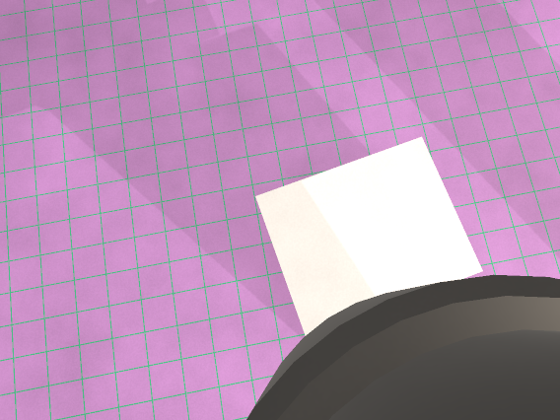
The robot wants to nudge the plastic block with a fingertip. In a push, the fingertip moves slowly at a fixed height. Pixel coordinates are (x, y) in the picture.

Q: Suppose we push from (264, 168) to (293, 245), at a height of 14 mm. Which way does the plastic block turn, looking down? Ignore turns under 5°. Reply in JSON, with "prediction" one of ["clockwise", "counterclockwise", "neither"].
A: {"prediction": "counterclockwise"}

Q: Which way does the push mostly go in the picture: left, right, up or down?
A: down
